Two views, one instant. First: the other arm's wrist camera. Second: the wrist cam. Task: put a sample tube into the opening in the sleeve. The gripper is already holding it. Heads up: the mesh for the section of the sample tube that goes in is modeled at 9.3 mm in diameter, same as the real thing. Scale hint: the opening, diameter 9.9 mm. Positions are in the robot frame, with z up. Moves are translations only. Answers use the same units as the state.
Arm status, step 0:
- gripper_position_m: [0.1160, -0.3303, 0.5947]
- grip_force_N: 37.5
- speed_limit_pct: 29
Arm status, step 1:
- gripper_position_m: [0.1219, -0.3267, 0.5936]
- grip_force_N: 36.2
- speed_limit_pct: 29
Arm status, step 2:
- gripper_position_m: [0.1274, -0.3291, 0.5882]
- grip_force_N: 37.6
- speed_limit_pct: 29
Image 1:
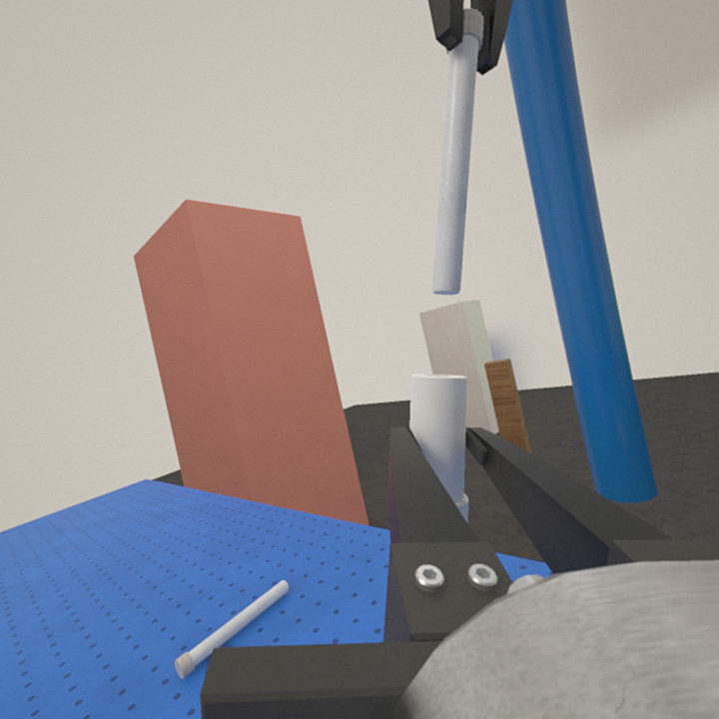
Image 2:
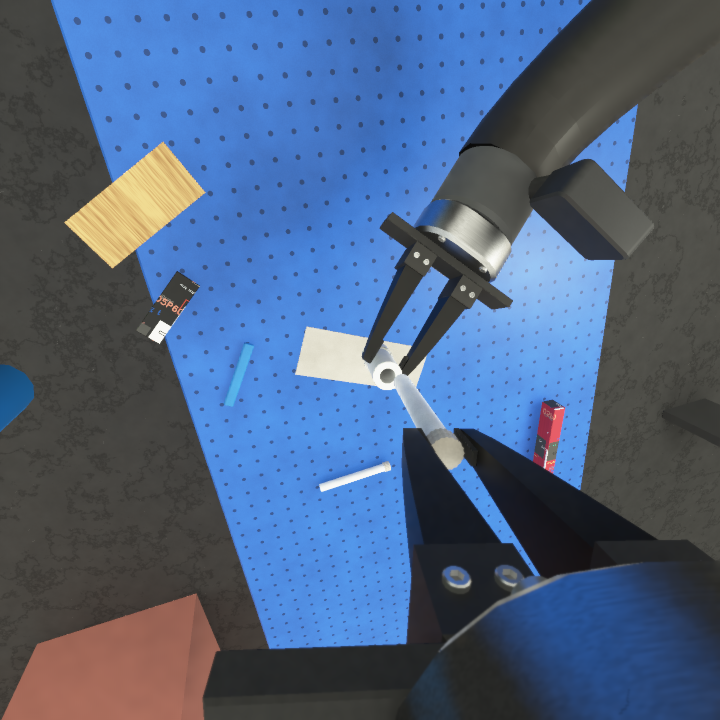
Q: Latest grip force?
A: 37.6 N
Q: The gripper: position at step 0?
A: [0.1160, -0.3303, 0.5947]
